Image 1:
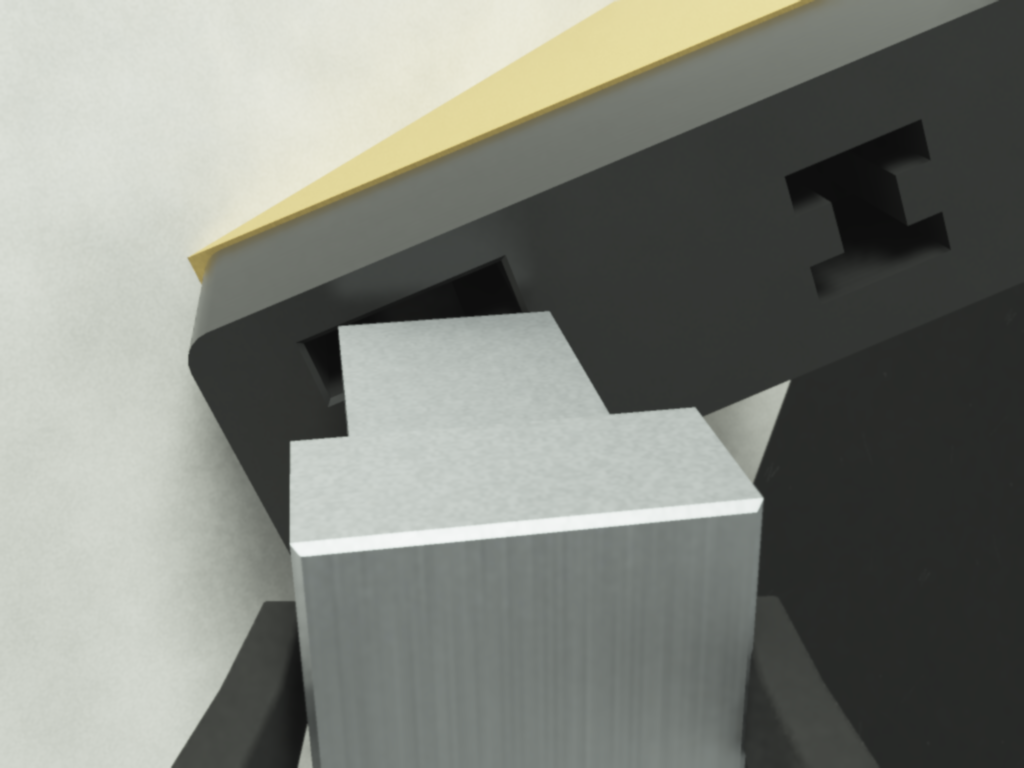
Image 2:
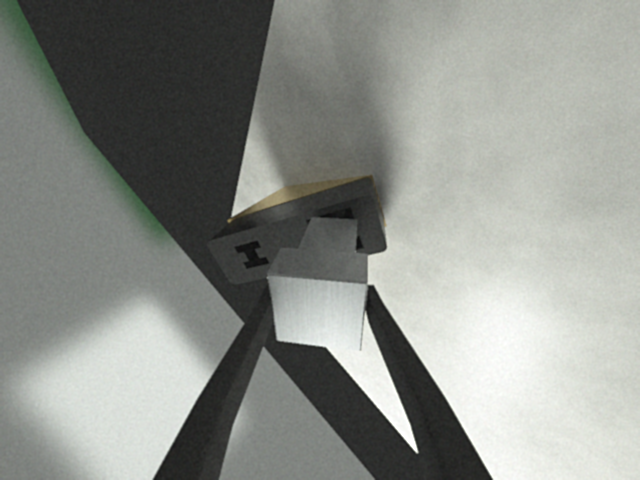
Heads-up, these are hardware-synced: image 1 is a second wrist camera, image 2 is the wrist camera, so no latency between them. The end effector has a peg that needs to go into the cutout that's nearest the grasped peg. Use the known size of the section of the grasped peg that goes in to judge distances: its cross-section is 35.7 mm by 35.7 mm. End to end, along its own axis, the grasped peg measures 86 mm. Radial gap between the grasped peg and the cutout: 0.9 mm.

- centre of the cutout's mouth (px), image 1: [443, 393]
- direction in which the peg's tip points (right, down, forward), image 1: [-0.16, -0.38, 0.91]
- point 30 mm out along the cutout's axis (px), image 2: [330, 252]
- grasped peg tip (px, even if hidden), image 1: [448, 412]

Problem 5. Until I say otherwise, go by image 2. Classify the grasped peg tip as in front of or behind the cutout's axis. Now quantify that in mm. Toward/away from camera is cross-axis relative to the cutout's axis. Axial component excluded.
0.4 mm in front

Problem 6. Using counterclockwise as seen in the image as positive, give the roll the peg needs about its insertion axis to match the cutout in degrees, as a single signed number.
20

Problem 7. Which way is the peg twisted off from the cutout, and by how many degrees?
Clockwise, 20°
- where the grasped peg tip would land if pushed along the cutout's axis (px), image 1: [443, 395]

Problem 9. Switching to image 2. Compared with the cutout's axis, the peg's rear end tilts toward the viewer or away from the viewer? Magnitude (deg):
1 degree away
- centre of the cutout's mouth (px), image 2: [335, 233]
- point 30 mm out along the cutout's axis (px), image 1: [465, 468]
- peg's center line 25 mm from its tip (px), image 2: [330, 254]
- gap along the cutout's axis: 7.5 mm

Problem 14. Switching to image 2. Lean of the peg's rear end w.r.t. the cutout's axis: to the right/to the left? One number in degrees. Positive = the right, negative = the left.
0
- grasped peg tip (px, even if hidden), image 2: [334, 237]
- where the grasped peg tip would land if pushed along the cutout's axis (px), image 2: [335, 233]
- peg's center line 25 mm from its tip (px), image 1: [466, 476]
